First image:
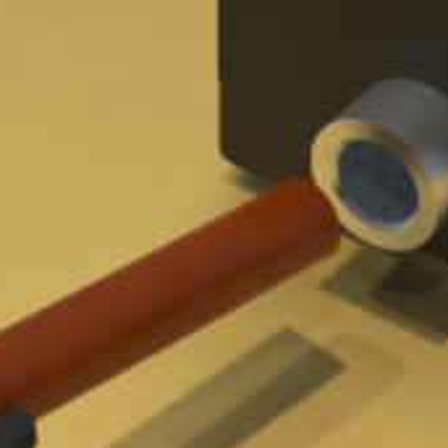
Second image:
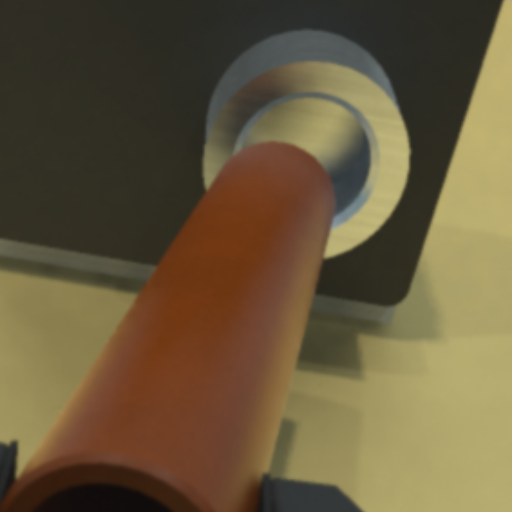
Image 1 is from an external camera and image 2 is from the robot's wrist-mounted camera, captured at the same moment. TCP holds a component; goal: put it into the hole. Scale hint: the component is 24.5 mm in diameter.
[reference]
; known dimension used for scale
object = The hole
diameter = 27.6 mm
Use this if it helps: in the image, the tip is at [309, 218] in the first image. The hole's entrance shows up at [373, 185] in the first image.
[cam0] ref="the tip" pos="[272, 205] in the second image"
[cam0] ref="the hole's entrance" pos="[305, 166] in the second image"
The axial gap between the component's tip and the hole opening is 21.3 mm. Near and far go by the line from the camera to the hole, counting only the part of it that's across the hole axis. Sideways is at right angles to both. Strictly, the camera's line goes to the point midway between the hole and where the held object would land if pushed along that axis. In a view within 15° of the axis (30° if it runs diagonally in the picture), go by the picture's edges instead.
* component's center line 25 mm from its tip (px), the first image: [245, 253]
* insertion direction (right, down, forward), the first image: [0.60, -0.52, 0.61]
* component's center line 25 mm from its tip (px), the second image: [256, 241]
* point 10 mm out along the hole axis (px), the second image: [307, 183]
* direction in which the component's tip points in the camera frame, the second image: [0.22, -0.47, 0.85]
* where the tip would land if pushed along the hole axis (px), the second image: [270, 166]
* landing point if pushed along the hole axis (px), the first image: [352, 179]
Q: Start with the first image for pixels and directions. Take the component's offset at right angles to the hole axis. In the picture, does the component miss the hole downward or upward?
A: It misses upward in the picture.
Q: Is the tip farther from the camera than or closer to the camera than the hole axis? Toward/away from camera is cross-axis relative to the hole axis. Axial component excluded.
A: farther
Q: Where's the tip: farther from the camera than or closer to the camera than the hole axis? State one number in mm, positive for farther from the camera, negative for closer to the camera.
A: 5.1
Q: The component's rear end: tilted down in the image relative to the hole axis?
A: no
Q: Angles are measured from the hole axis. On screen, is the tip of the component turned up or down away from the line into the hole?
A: down
